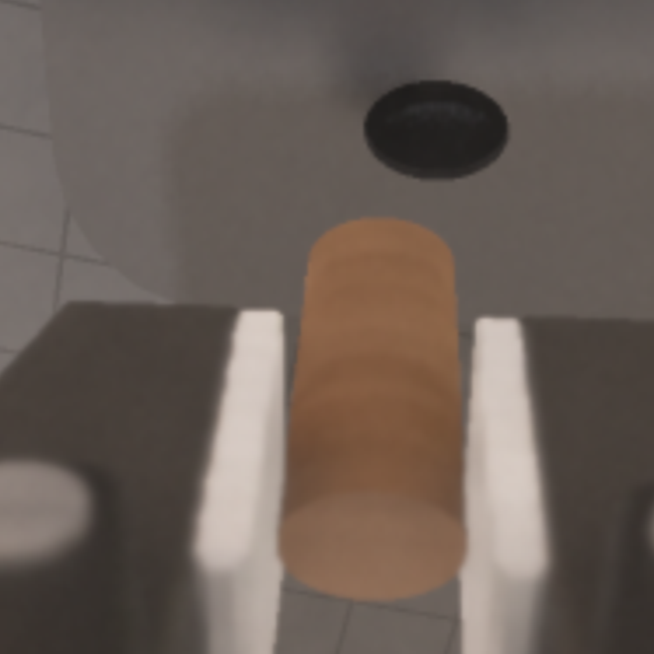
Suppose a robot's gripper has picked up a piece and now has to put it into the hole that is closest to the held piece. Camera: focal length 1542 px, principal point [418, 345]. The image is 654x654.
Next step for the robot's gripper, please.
Move the piece 3 mm right and 2 mm to the near side. Then guide it straight in.

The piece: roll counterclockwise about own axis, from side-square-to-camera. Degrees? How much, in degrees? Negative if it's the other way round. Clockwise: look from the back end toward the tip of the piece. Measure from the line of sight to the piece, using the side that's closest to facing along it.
0.0
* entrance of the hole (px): [436, 131]
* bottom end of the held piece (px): [381, 264]
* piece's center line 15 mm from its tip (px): [376, 412]
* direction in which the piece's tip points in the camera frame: [-0.01, -0.51, 0.86]
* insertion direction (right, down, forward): [-0.01, -0.52, 0.86]
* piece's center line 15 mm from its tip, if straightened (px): [377, 413]
